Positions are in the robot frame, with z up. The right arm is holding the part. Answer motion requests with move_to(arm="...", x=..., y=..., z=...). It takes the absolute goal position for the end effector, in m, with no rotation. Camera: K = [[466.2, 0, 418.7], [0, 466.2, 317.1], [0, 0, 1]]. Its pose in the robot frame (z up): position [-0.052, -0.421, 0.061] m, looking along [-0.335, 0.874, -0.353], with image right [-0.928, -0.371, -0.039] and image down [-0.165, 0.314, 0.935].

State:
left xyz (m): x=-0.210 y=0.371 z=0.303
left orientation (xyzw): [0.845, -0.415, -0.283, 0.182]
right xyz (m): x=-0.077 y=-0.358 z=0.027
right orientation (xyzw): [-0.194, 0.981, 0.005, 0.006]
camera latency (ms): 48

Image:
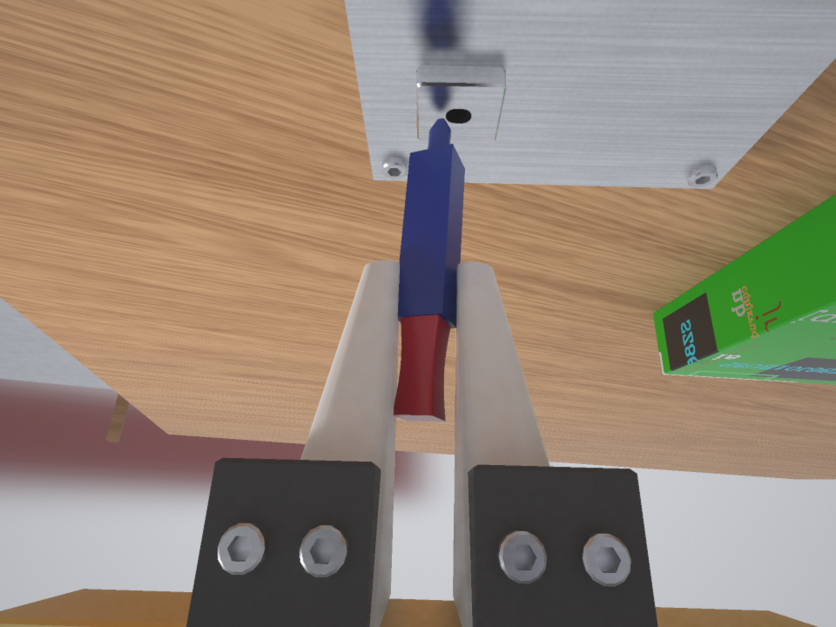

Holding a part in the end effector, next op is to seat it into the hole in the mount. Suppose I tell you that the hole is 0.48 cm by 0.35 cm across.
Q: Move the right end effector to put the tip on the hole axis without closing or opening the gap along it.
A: move_to(arm="right", x=-0.080, y=-0.359, z=0.027)
